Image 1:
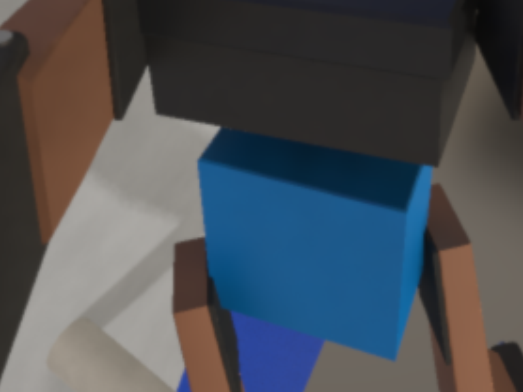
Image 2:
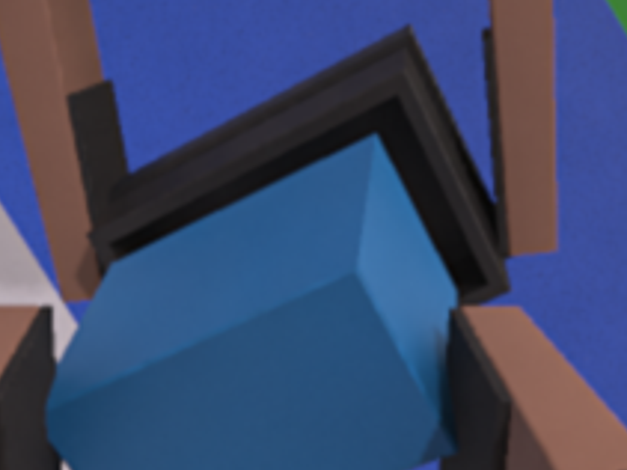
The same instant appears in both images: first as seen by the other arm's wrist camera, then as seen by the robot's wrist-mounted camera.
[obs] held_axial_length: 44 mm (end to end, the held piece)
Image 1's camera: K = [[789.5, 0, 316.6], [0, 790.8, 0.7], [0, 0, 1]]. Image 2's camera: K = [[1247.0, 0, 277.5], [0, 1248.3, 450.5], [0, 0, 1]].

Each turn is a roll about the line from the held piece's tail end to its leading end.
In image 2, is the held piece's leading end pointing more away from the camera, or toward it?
Away

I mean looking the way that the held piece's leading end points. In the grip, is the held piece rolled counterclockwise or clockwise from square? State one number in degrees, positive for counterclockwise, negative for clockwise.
29.6

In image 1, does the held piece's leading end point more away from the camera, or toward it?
Toward

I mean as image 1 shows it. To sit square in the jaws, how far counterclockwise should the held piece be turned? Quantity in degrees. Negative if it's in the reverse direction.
29.6

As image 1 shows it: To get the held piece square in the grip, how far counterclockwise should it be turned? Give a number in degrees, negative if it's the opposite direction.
29.6
